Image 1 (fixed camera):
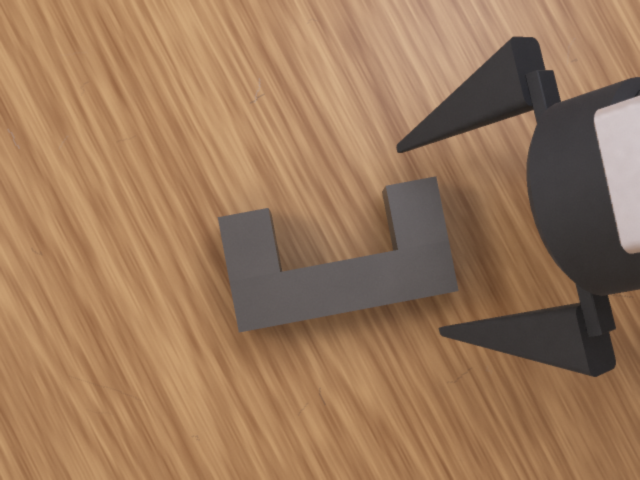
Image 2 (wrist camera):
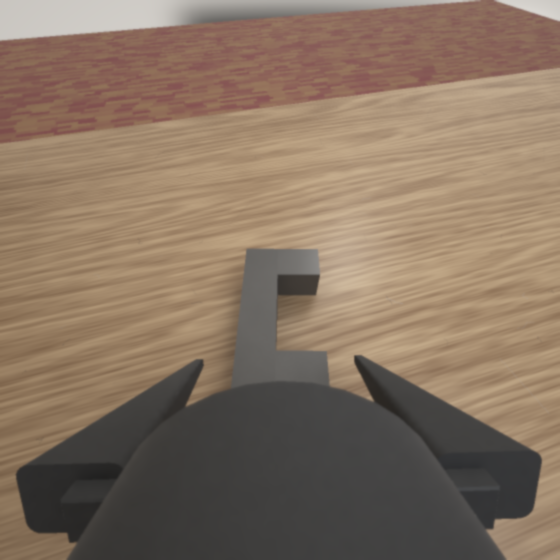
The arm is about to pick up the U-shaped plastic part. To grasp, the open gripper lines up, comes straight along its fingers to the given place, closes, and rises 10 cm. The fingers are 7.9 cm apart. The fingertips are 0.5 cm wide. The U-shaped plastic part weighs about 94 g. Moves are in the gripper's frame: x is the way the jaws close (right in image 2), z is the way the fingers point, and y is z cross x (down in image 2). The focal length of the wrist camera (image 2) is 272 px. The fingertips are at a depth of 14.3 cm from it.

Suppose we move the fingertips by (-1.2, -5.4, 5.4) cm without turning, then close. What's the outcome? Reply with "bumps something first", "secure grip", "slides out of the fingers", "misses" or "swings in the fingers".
misses
